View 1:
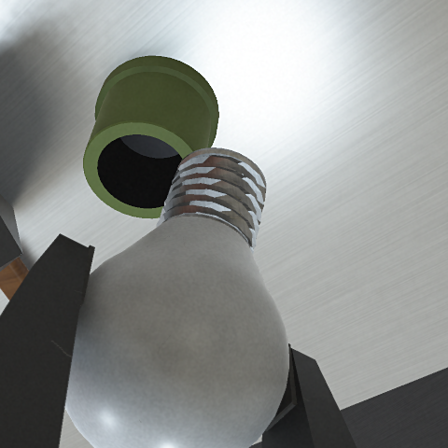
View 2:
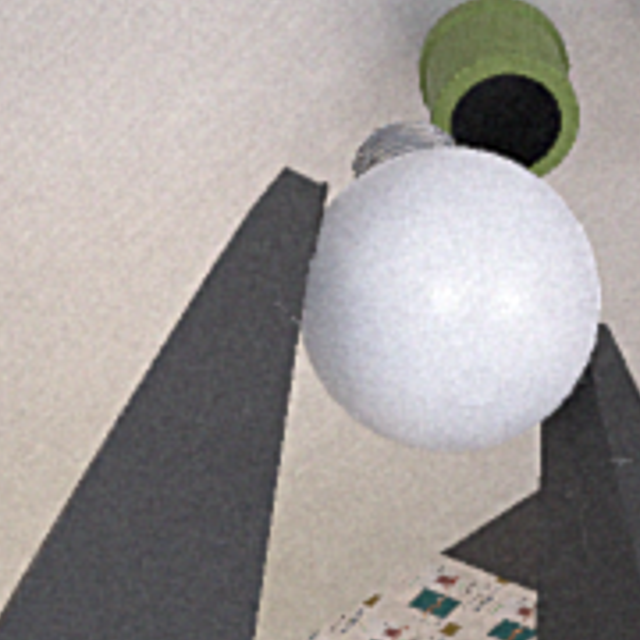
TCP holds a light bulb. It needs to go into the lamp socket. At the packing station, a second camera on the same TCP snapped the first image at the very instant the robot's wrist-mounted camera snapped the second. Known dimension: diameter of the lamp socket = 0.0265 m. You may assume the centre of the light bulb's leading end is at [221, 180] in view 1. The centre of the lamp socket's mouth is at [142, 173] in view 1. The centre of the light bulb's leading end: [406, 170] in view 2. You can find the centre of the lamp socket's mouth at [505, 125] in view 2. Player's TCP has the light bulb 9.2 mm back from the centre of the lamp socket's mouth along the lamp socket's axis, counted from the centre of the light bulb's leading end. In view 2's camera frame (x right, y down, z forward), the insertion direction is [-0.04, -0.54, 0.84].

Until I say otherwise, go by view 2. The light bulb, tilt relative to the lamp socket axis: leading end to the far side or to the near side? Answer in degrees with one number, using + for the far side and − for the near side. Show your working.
If it were straight, the light bulb would be seen about 30° from end-on
It's seen about 24° from end-on
Its back end leans 30 - 24 = 6° to the near side, so its leading end points to the far side
Final answer: 6

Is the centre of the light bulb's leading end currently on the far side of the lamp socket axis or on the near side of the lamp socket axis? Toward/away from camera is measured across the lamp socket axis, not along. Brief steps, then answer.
View 2: leading end at [406, 170], lamp socket at [505, 125]
View 1: leading end at [221, 180], lamp socket at [142, 173]
Let g be the gap along the axis, d the offset away from view 2's camera, and s the offset to the right in view 2
s ≈ -24.3 mm
In view 2 it looks 4.7 mm out along the axis: 0.48 g + 0.87 d + 0.1 s = 4.7
In view 1 it looks -3.7 mm out along the axis: 0.62 g - 0.73 d + 0.29 s = -3.7
Solving: g = 9.1 mm, d = 3.2 mm
Final answer: Far side
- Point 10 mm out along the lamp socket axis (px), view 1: [136, 194]
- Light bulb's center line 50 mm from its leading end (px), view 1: [179, 329]
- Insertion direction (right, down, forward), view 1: [0.13, -0.69, 0.71]
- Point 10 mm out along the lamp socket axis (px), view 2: [510, 145]
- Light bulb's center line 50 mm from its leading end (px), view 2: [440, 277]
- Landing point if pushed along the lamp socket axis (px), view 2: [405, 150]
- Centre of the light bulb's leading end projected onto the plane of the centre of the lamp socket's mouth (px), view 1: [224, 160]

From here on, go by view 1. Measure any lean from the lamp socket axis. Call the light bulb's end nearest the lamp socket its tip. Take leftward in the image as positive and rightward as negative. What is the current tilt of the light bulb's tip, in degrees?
-5°
